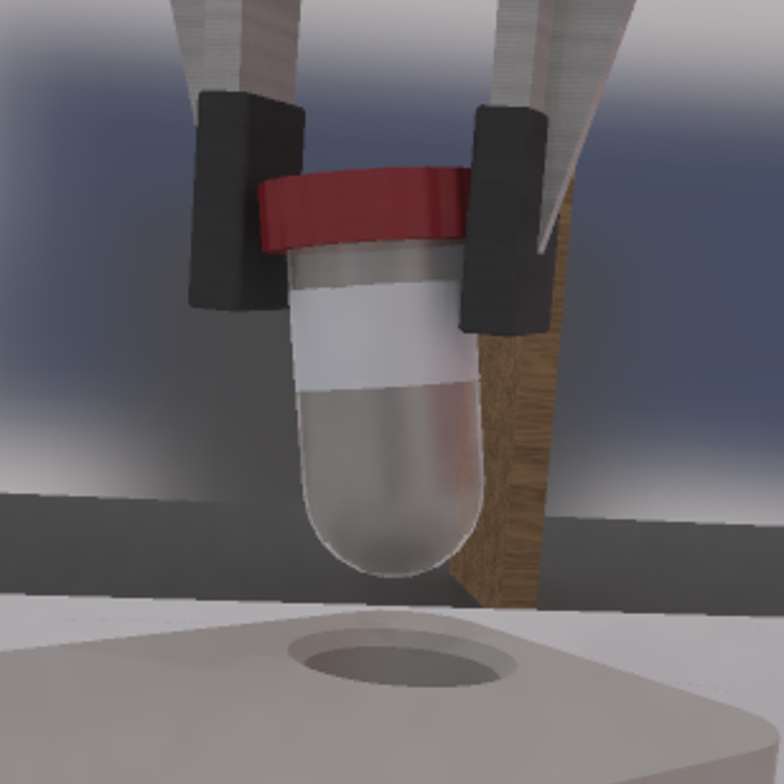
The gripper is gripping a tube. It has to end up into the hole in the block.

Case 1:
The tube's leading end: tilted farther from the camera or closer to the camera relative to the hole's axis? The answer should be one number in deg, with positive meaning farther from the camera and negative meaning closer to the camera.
-3

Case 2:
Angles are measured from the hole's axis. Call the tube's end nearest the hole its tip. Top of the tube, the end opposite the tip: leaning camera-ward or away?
Away

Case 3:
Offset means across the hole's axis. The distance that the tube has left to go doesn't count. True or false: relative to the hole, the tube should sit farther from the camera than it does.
False

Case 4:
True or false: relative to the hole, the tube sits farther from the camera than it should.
True

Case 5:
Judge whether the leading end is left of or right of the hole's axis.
Left

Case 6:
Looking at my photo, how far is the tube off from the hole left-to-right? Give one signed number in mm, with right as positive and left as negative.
-1.2 mm

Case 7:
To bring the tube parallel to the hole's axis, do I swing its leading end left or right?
Left

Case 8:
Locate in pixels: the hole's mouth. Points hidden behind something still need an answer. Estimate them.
(402, 656)

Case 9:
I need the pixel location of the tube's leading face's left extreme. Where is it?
(381, 575)

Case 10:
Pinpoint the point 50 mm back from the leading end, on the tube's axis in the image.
(375, 184)

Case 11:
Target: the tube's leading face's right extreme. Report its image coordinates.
(417, 573)

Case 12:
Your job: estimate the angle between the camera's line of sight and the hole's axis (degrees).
76 degrees

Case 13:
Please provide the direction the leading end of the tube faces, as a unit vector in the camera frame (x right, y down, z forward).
[0.06, 0.99, 0.14]

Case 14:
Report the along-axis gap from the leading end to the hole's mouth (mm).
8.7 mm

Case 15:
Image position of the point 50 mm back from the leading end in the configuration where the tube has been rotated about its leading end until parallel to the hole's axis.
(428, 183)

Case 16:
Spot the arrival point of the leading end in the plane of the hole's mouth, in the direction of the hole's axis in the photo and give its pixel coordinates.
(394, 639)
